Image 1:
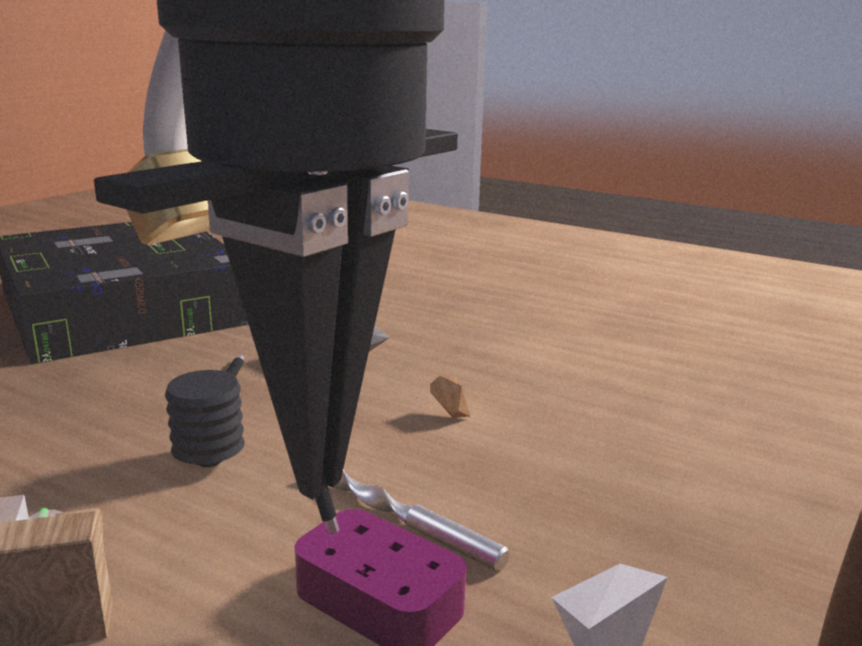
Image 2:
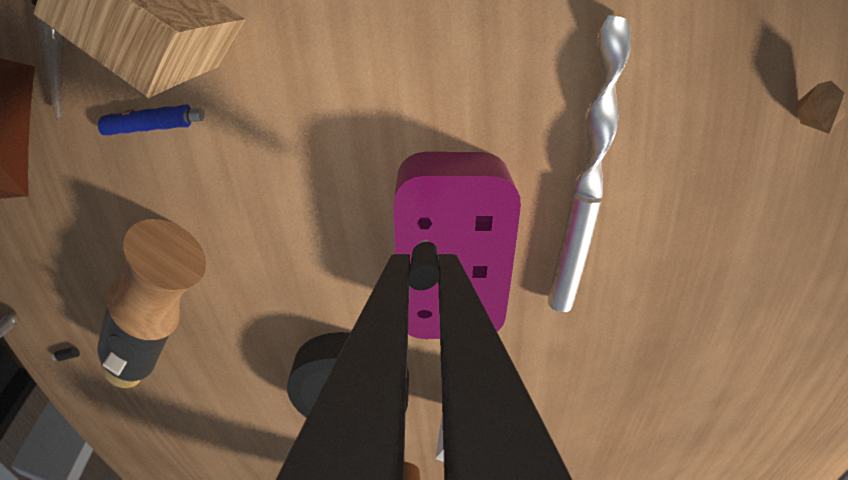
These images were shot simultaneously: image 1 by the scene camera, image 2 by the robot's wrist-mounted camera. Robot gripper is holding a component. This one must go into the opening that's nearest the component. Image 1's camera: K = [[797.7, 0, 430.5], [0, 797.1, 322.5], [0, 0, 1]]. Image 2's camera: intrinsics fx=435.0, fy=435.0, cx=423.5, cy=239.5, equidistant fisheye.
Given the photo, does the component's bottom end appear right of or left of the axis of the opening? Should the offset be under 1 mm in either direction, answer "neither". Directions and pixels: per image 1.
Right

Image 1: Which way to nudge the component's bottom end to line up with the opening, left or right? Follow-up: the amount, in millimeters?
Left, 1.4 mm

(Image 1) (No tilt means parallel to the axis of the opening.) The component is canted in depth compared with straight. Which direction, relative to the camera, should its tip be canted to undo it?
Away from the camera

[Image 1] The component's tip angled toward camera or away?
toward

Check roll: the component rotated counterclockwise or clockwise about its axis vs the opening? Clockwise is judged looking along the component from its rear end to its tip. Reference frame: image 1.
Counterclockwise

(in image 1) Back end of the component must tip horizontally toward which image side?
Right

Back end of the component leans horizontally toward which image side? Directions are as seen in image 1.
Left

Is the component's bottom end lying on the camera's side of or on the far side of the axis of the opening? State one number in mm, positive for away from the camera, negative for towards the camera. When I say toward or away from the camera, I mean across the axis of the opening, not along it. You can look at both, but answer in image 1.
-1.2

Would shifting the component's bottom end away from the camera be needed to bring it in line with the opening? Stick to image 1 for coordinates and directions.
Yes
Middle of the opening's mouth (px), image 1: [330, 551]
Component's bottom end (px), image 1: [333, 532]
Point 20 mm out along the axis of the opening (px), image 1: [328, 502]
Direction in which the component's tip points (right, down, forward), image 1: [0.26, 0.95, 0.16]
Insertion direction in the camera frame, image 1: [-0.02, 0.93, 0.36]
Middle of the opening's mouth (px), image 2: [424, 223]
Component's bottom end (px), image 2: [424, 247]
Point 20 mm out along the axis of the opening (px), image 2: [424, 266]
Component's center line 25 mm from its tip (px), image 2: [423, 274]
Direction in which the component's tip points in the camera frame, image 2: [0.01, -0.20, 0.98]
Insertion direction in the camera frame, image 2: [0.00, -0.52, 0.85]
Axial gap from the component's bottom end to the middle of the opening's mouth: 8.8 mm
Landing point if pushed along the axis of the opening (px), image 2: [424, 229]
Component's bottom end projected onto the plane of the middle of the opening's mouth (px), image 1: [334, 553]

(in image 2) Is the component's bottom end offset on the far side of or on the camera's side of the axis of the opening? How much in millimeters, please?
Far side, 1.9 mm
